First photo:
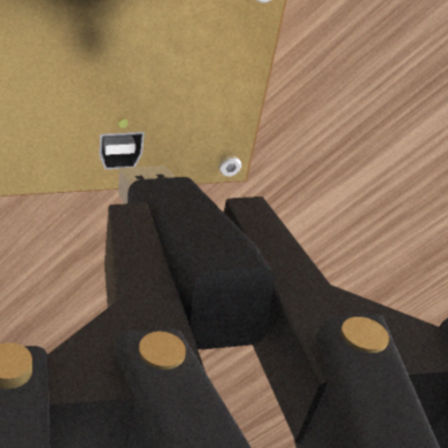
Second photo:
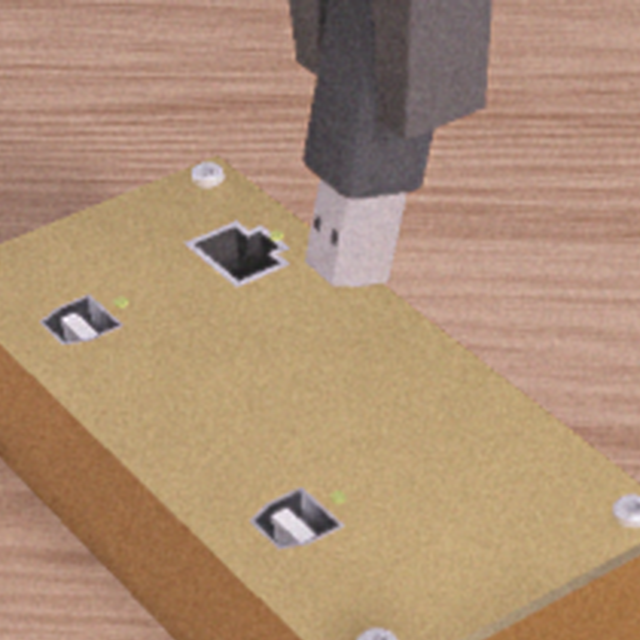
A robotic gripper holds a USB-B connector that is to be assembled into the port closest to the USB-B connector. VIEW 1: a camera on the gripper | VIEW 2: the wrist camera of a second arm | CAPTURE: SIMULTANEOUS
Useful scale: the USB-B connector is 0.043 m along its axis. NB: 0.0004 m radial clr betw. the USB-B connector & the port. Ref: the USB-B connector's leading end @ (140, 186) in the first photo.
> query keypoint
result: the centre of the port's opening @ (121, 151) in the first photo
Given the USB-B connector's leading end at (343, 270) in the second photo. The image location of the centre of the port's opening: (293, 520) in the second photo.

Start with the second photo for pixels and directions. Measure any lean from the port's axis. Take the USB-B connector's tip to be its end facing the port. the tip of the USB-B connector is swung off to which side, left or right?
left
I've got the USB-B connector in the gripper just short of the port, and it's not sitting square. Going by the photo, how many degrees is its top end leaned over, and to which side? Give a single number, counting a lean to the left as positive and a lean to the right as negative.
-13°
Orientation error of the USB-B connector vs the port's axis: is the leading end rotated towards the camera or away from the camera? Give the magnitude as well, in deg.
6° towards
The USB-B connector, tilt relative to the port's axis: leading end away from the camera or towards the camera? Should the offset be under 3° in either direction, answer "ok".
Towards
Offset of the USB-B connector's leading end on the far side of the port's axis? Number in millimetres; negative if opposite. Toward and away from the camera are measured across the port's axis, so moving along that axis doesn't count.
8.3
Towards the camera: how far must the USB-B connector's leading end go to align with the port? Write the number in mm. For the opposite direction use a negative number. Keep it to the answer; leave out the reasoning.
8.3
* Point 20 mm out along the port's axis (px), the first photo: (139, 204)
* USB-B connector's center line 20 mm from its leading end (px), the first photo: (174, 231)
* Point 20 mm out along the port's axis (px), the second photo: (281, 392)
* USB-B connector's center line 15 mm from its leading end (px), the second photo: (366, 151)
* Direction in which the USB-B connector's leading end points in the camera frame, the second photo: [-0.18, 0.76, 0.62]
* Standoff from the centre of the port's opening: 30.6 mm
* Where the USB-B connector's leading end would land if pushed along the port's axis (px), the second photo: (356, 473)
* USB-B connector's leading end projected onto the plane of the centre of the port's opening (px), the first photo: (111, 103)
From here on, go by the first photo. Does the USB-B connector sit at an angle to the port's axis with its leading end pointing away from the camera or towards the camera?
Away
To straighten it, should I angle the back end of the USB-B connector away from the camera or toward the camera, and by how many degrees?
Away from the camera, 13 degrees
